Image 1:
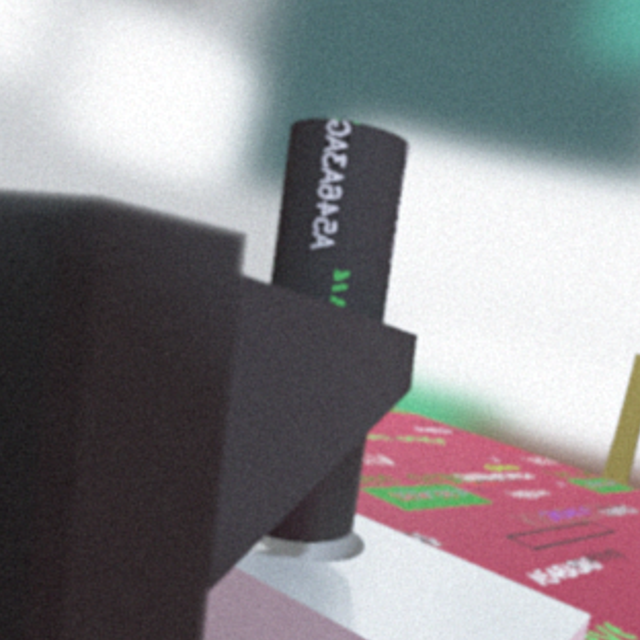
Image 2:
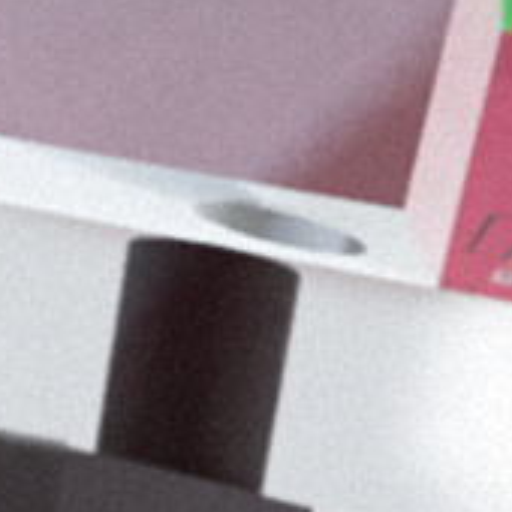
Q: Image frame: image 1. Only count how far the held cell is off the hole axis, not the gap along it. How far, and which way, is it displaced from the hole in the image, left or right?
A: 3 mm left
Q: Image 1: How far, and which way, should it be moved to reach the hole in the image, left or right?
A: 3 mm right
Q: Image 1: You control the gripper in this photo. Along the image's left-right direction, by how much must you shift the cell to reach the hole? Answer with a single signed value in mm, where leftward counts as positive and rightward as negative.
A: -3 mm
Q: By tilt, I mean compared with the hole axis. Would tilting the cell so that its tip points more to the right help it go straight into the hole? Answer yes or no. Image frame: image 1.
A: no
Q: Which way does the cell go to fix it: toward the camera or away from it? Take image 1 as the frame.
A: Away from the camera, 11 mm.
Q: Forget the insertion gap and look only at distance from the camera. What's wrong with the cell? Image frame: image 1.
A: Too close to the camera.
